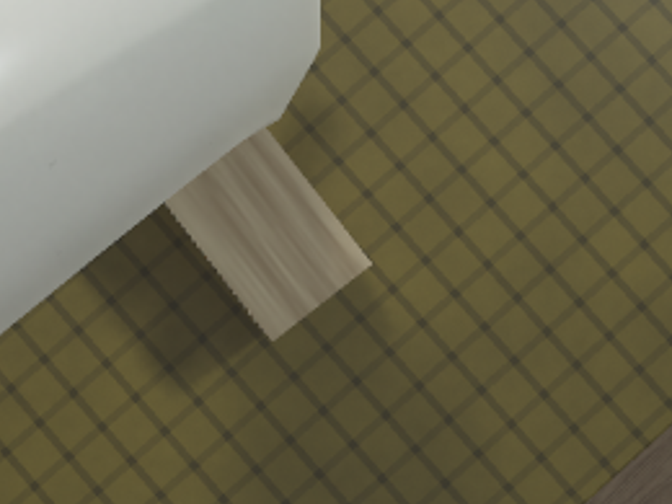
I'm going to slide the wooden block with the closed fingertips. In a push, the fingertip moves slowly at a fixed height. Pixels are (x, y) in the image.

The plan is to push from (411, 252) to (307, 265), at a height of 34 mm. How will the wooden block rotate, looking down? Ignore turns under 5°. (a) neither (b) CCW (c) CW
c
